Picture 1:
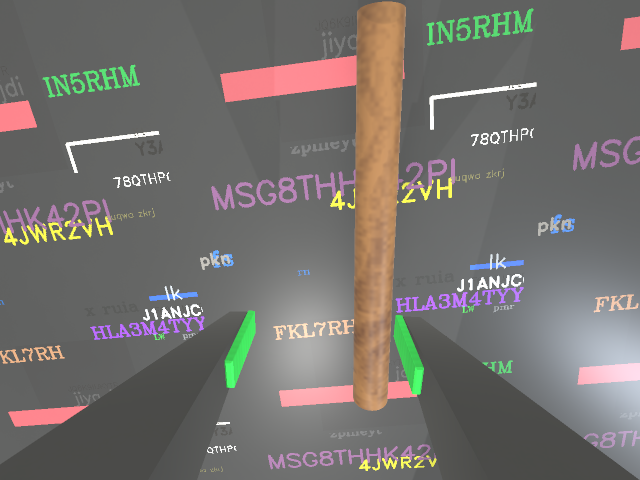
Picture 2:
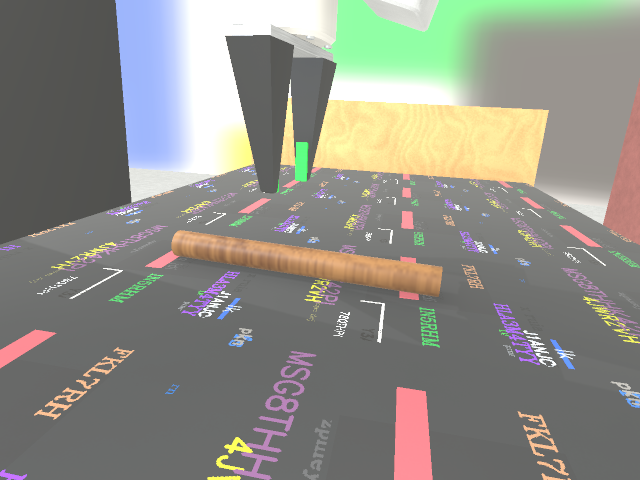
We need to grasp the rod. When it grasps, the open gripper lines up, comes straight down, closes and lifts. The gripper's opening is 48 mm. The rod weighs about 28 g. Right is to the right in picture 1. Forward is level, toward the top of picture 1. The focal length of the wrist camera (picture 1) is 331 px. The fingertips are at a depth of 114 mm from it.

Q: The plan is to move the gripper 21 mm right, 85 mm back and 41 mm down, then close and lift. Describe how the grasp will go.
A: The fingers miss it, and close on air.

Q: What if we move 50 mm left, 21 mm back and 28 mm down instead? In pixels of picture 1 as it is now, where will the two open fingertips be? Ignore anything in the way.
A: (161, 327) and (267, 331)

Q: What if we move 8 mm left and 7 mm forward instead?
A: (230, 302) and (371, 306)
